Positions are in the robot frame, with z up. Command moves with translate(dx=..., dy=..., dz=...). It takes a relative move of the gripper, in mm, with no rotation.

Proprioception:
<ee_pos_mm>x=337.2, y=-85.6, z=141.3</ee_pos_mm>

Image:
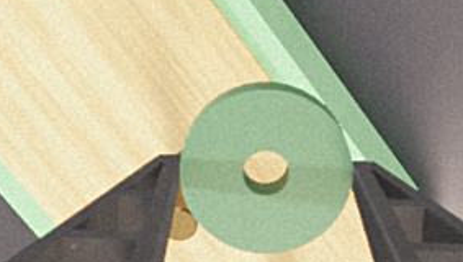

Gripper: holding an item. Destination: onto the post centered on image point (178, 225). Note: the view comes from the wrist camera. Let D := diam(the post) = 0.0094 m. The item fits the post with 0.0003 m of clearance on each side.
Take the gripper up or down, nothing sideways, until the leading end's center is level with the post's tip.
translate(dx=0.0, dy=0.0, dz=-14.4)
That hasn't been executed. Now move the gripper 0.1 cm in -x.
translate(dx=-1.0, dy=0.0, dz=0.0)
